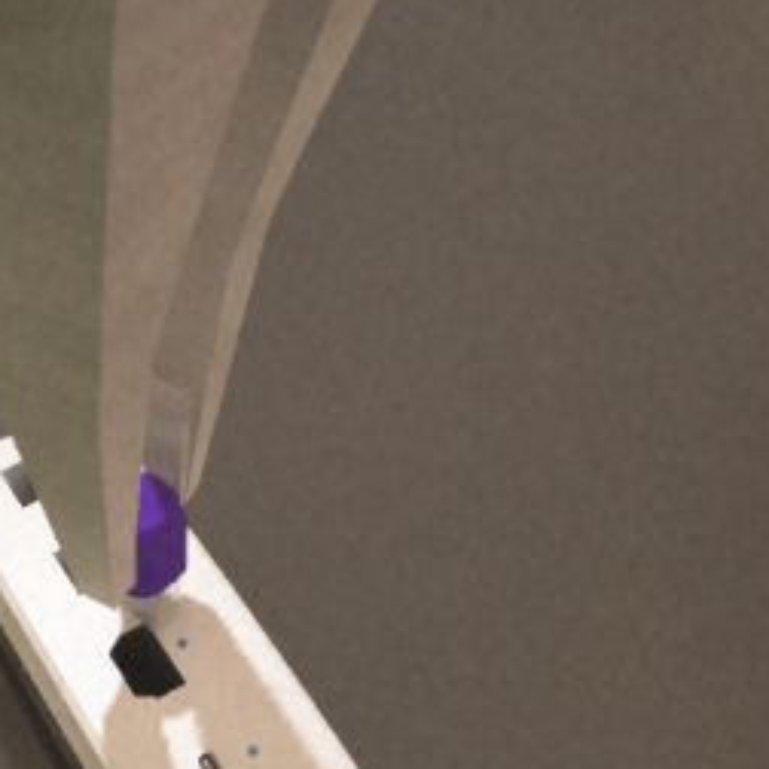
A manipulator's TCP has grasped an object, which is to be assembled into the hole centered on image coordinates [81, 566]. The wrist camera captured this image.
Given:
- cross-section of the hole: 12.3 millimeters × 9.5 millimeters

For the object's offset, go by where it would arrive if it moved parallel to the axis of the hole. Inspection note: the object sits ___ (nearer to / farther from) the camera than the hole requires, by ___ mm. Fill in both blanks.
Nearer to, 11.7 mm

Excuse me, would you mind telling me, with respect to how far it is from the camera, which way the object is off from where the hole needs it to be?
Too near the camera

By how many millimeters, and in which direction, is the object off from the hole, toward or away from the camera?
11.7 mm toward the camera

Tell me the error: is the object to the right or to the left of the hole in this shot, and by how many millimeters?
To the right, 12.7 millimeters

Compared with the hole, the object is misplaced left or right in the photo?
Right

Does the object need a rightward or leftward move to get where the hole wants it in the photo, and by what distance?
Leftward, 12.7 mm

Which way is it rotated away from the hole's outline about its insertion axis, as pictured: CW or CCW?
CCW

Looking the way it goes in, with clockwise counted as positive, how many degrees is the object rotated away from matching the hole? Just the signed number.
-13.2

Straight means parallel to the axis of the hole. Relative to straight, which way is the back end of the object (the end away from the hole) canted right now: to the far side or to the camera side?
Far side

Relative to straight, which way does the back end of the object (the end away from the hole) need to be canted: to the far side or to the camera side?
Camera side
